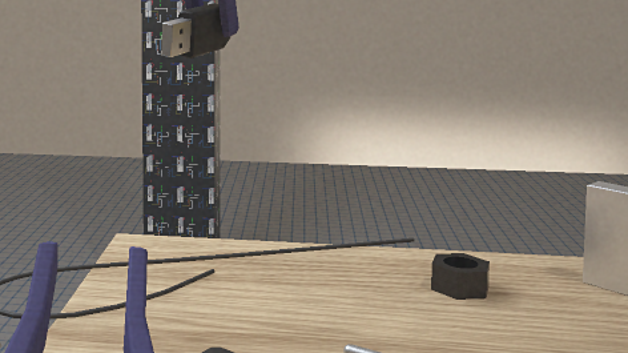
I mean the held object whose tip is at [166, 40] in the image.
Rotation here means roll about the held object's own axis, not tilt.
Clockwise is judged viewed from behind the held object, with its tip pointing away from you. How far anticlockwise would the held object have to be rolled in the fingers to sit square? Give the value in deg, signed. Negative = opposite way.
-12
